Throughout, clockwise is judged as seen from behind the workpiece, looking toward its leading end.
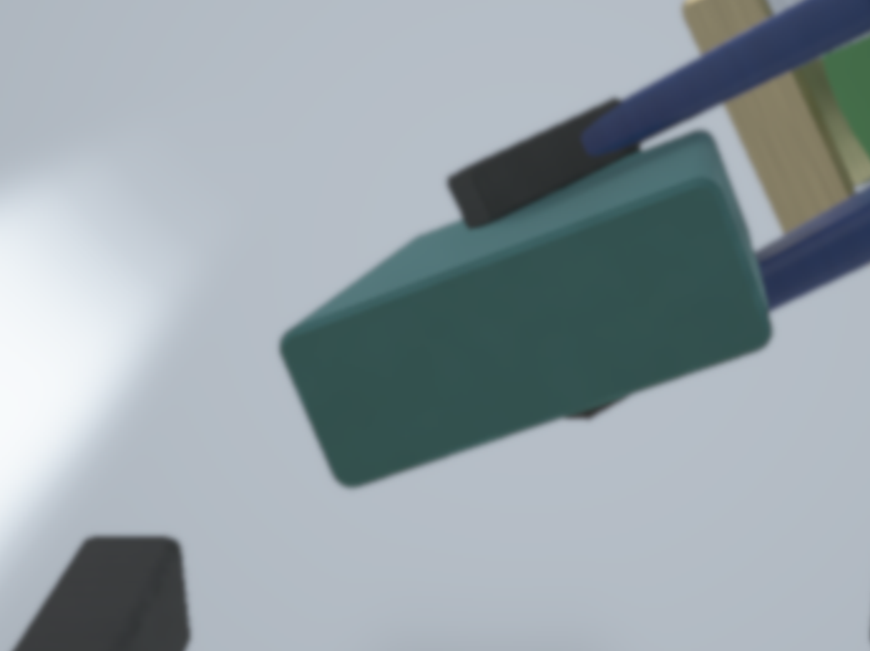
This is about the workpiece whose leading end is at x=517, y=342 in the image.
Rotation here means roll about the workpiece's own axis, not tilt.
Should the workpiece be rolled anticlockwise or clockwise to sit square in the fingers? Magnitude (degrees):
Clockwise, 4°

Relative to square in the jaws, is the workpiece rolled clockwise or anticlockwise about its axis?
Anticlockwise
